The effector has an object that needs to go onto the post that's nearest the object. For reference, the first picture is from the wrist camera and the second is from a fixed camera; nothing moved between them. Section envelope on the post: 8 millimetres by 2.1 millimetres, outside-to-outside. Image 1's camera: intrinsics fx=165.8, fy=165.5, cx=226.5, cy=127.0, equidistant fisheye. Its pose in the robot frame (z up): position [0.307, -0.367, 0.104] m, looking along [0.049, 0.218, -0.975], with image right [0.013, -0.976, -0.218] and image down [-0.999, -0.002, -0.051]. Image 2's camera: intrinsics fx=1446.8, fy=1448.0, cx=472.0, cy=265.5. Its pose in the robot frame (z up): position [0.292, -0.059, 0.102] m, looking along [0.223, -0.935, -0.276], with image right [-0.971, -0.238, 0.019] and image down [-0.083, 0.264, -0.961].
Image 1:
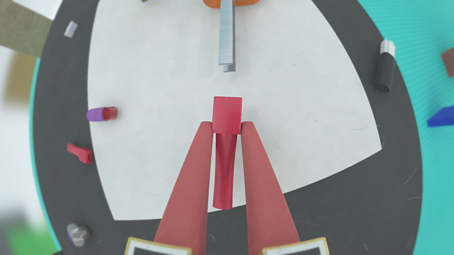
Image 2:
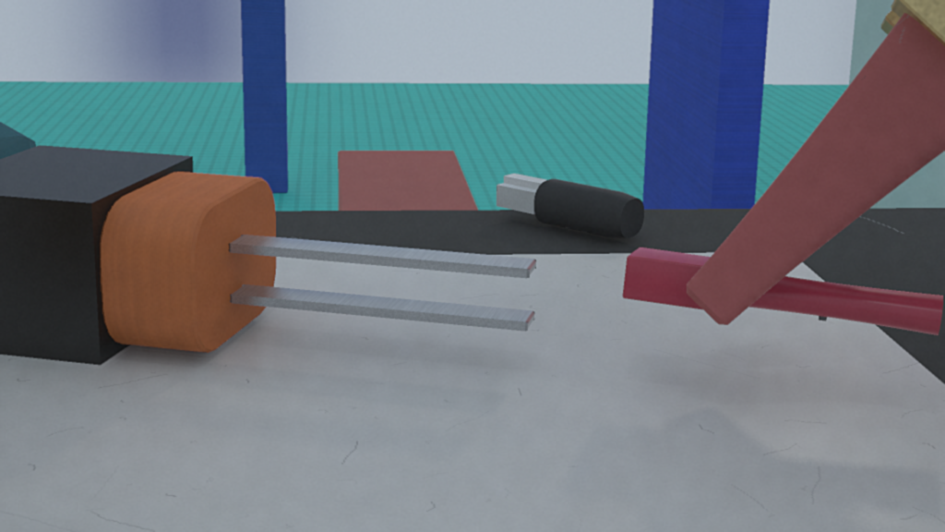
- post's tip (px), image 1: (225, 64)
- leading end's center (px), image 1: (228, 98)
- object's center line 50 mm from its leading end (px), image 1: (223, 187)
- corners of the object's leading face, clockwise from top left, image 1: (213, 96), (242, 97), (242, 100), (216, 99)
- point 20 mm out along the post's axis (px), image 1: (224, 97)
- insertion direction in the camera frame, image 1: [0.01, -1.00, 0.05]
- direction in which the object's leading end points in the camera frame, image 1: [0.06, -1.00, 0.00]
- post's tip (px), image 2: (532, 268)
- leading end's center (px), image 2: (630, 272)
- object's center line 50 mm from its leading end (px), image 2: (877, 306)
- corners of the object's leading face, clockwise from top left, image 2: (626, 255), (639, 246), (634, 288), (621, 298)
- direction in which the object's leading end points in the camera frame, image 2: [-0.96, -0.14, 0.26]
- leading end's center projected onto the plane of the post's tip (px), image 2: (534, 264)
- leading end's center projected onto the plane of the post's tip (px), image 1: (228, 64)
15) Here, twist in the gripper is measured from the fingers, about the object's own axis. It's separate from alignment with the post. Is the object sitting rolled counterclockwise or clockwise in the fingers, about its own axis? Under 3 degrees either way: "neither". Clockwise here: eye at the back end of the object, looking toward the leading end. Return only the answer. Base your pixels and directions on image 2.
counterclockwise
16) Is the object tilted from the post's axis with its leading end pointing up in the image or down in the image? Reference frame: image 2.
up
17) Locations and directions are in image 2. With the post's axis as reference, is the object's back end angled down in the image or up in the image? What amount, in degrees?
down, 3 degrees
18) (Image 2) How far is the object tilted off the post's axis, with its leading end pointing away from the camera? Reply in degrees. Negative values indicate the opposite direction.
+2
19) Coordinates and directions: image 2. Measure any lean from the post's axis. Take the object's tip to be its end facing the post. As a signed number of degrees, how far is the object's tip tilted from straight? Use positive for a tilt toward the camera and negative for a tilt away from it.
-2°
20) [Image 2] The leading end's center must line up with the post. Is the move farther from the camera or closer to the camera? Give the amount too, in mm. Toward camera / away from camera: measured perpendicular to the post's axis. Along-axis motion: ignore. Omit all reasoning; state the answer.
closer, 2 mm
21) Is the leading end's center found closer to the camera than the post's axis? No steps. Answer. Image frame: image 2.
no
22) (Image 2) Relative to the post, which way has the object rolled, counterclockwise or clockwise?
clockwise
